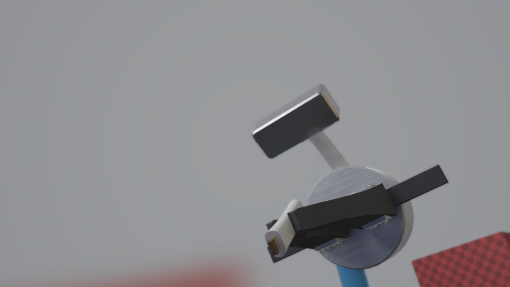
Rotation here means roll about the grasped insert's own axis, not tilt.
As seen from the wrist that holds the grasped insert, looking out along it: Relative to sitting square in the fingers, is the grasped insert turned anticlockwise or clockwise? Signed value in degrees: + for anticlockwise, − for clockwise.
+8.3
